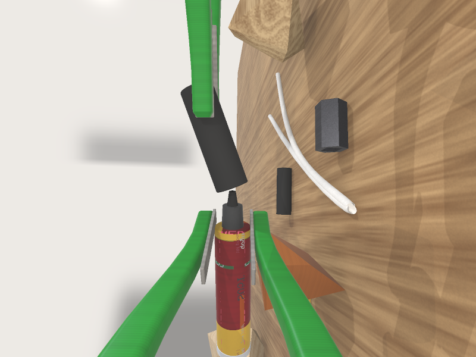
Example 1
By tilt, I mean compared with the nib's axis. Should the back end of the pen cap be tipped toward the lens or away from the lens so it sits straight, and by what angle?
Toward the lens, 8°

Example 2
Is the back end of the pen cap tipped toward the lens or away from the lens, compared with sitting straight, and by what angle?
Away from the lens, 8°

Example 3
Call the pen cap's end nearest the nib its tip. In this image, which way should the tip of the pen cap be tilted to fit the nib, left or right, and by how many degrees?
Left, 19 degrees

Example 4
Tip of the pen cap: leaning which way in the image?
Right

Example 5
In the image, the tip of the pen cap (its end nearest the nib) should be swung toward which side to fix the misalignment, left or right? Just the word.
left
